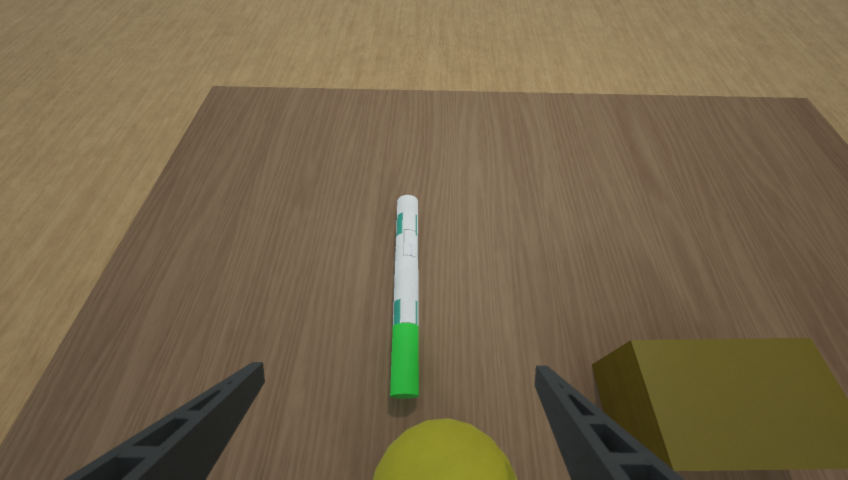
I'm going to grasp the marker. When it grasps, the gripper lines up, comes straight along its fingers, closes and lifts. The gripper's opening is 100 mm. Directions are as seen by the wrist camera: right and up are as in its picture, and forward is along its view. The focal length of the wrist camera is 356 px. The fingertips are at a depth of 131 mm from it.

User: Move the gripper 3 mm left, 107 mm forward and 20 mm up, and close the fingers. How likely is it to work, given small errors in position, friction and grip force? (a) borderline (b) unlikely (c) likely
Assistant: c

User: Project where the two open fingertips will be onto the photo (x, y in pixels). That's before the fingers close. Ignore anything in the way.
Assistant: (331, 282) and (481, 284)

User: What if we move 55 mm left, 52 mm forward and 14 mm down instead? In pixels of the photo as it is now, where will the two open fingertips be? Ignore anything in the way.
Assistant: (202, 361) and (396, 363)

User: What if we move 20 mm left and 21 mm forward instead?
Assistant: (238, 354) and (472, 356)
